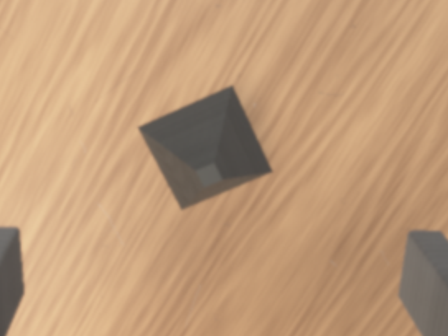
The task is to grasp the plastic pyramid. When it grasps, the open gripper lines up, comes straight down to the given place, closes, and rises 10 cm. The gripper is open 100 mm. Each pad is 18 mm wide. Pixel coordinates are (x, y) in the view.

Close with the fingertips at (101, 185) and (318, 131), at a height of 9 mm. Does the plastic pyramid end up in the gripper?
No
